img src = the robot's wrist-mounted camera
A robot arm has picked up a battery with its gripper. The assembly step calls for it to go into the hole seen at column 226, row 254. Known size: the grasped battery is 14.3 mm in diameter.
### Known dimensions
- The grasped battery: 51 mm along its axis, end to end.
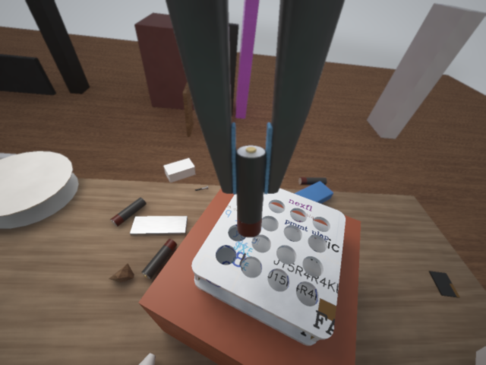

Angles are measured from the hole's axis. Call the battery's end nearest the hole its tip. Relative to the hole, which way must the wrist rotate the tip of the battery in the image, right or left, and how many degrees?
Left, 7 degrees
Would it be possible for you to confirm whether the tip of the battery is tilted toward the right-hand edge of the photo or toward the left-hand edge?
It is tilted toward the right-hand edge.
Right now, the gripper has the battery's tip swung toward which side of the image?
Right
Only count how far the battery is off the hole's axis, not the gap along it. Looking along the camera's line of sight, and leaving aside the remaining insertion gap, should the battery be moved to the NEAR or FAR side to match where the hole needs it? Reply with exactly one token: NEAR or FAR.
NEAR
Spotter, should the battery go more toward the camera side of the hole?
Yes
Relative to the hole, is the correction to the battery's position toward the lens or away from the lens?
Toward the lens
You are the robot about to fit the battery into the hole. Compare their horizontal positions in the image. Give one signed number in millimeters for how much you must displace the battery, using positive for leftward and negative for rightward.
+12 mm
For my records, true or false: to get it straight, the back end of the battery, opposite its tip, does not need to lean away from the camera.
True
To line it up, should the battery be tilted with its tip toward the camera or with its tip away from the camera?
Tilt it 12° with its tip away from the camera.
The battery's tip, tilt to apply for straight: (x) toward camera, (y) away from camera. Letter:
y
